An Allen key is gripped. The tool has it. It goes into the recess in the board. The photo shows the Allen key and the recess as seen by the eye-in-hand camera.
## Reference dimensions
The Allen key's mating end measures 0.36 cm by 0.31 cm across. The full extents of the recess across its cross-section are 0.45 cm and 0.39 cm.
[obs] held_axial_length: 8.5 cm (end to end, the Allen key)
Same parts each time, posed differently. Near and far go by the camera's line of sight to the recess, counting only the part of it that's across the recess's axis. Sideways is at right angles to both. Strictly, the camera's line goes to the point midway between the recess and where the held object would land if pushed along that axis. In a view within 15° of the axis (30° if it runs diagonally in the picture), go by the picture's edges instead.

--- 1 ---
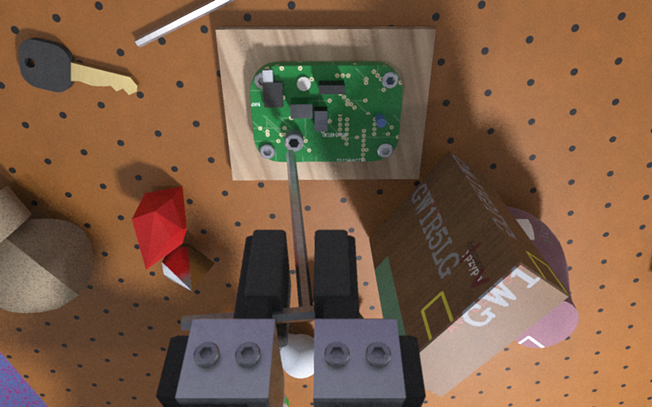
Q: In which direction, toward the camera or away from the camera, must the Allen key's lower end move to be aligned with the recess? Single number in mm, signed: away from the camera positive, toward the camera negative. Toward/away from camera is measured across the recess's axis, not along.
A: -1.5
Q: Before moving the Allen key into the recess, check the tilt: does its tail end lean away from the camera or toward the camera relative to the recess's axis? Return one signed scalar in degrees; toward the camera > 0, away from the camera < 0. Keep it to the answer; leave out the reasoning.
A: -3
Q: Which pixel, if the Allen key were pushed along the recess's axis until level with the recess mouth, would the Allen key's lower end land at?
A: [291, 146]

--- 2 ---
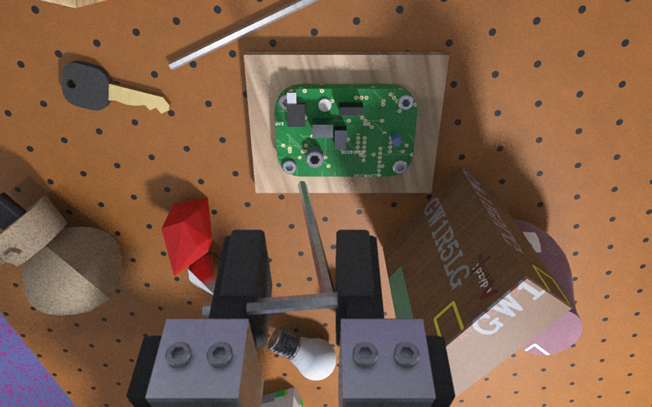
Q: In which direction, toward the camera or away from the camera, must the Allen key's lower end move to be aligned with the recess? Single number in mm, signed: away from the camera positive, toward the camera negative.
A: -4.2
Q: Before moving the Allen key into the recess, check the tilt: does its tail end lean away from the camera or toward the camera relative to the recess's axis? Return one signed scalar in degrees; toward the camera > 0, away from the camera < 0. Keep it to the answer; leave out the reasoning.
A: 9
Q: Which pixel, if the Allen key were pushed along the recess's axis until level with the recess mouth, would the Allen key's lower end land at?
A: [303, 168]

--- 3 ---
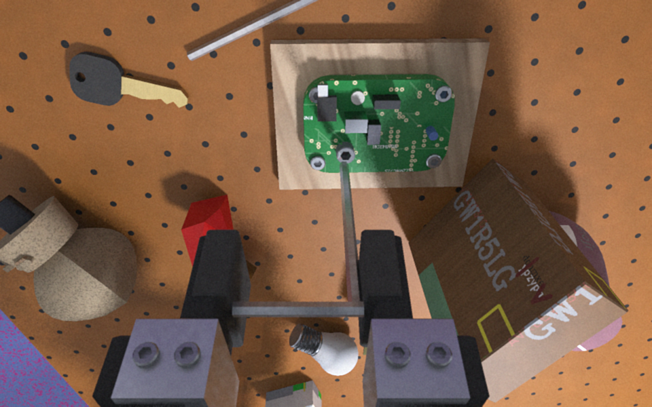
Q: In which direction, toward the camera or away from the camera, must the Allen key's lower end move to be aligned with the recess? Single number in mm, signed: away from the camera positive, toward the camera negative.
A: -1.0
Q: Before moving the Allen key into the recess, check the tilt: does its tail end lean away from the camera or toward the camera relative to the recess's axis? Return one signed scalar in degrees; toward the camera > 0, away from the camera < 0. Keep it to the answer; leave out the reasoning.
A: 4
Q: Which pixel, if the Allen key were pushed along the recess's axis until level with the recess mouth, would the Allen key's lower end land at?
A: [343, 158]

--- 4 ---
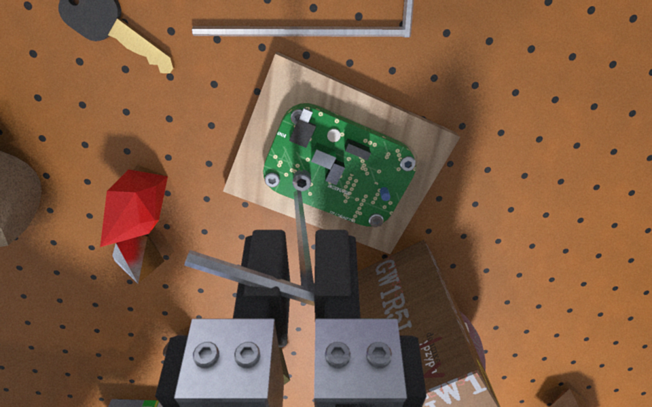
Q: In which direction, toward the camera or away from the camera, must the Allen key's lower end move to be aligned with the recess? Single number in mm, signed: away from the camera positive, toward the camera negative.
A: -3.0
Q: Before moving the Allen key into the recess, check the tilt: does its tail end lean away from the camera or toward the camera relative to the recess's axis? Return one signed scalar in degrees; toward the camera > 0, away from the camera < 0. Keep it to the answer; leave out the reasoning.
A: 9
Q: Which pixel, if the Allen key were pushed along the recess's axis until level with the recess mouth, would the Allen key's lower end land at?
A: [298, 189]

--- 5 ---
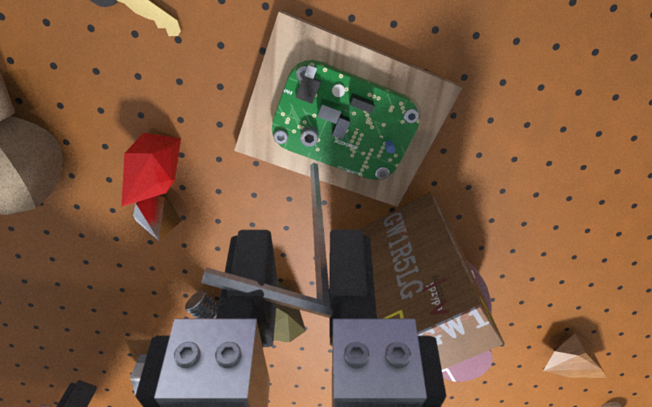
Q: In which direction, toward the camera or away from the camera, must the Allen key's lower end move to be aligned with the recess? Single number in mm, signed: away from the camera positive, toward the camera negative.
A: -4.1
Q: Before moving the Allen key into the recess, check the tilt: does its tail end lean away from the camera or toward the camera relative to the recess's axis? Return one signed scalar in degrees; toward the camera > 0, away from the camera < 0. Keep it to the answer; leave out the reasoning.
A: 2
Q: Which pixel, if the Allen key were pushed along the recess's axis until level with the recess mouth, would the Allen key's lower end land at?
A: [314, 147]

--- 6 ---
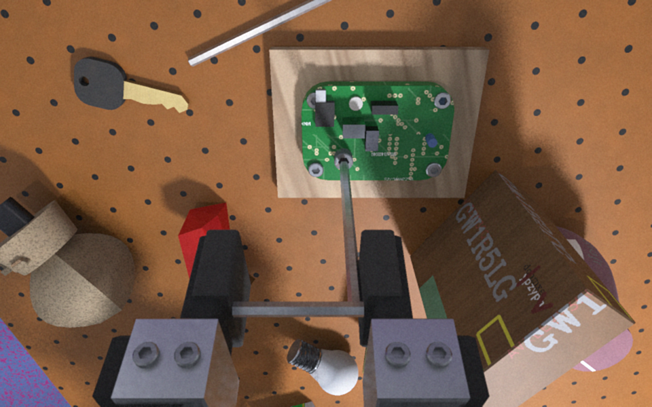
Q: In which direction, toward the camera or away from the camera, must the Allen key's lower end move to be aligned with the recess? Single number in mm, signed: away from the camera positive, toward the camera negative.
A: 0.0
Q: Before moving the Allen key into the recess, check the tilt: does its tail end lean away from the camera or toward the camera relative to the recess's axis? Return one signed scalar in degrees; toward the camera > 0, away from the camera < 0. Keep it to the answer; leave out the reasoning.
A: 0
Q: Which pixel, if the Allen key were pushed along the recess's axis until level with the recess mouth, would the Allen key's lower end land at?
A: [343, 162]

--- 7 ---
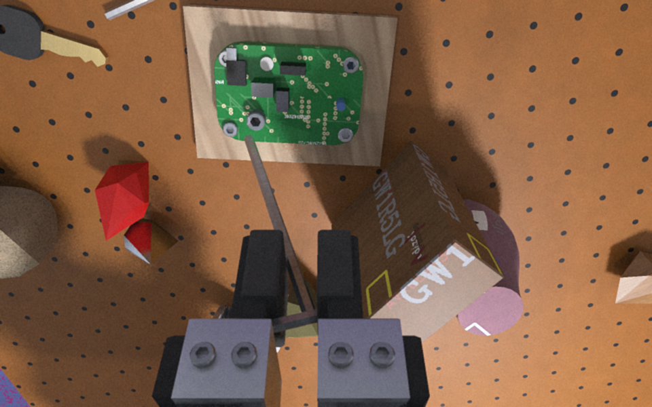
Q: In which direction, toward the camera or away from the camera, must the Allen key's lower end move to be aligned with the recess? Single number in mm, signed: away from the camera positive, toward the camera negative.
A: 0.0
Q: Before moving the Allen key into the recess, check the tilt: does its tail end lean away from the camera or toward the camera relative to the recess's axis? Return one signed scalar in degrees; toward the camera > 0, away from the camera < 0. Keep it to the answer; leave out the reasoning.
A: -3
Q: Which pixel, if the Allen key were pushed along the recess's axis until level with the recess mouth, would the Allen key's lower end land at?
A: [255, 121]

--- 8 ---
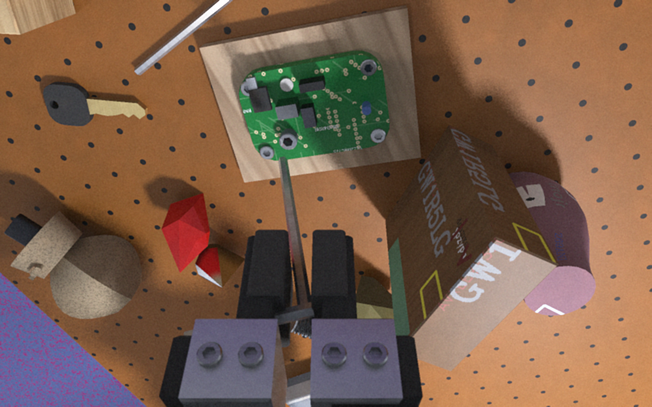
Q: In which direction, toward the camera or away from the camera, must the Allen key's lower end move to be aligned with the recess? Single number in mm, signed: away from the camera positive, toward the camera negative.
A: -0.3
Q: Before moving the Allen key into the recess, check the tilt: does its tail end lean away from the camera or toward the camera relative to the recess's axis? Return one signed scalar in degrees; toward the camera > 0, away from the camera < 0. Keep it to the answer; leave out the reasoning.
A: 5
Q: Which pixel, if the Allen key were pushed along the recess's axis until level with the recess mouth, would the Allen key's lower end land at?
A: [287, 142]
